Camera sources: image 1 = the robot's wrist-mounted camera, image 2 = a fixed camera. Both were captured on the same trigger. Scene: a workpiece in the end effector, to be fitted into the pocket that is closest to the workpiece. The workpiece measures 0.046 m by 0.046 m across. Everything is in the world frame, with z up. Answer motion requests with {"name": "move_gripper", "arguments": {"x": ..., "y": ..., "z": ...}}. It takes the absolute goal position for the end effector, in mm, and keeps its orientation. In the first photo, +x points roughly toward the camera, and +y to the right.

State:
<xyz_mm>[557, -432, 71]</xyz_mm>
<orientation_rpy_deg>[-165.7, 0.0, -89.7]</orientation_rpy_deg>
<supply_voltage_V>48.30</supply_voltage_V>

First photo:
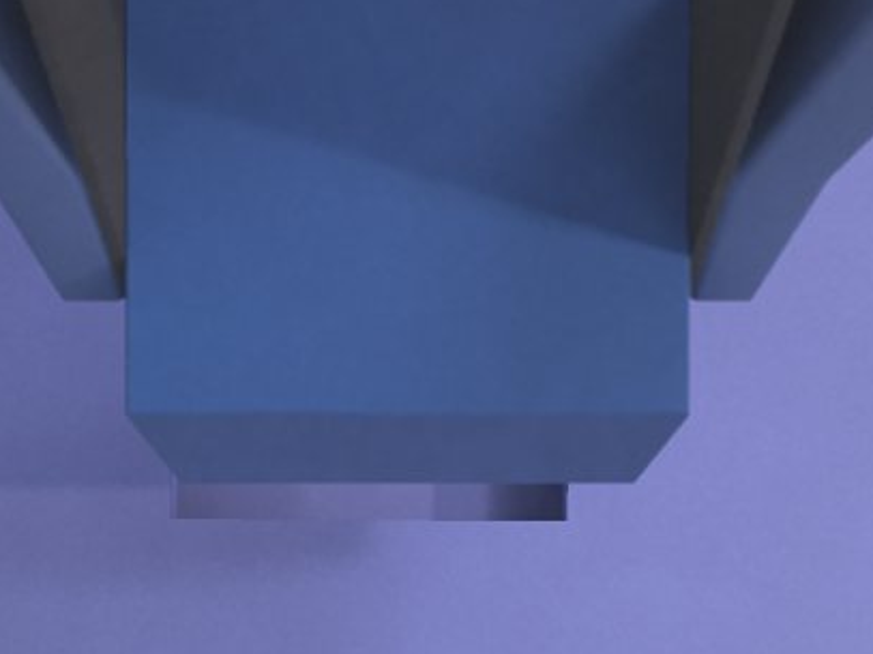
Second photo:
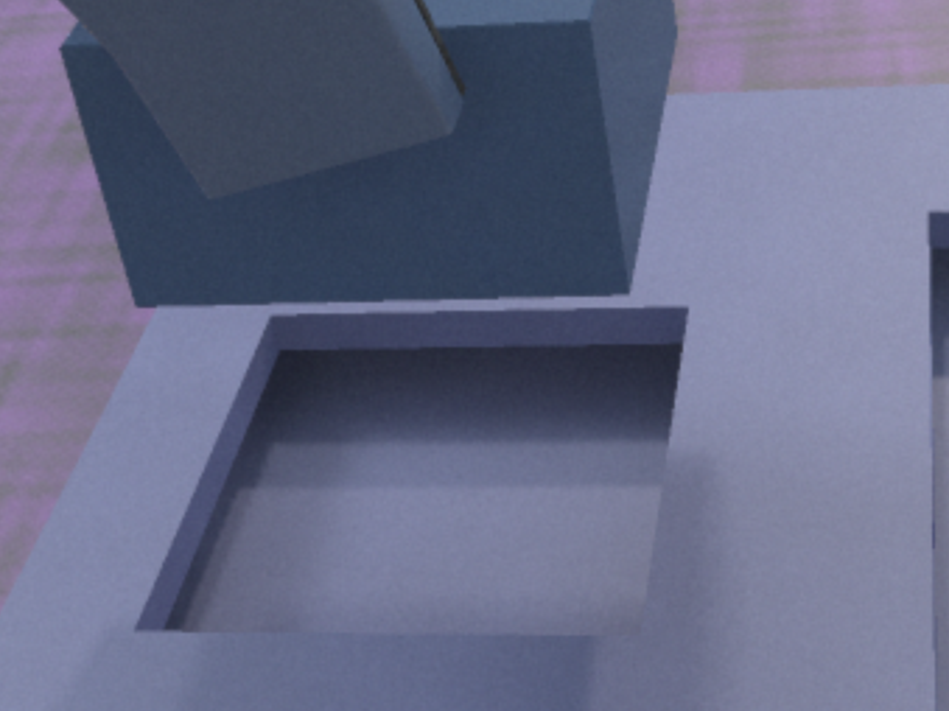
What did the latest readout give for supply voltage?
48.30 V

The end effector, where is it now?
[557, -432, 71]

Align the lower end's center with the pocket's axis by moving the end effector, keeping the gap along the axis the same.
{"name": "move_gripper", "arguments": {"x": 553, "y": -437, "z": 71}}

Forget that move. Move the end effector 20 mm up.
{"name": "move_gripper", "arguments": {"x": 557, "y": -432, "z": 91}}
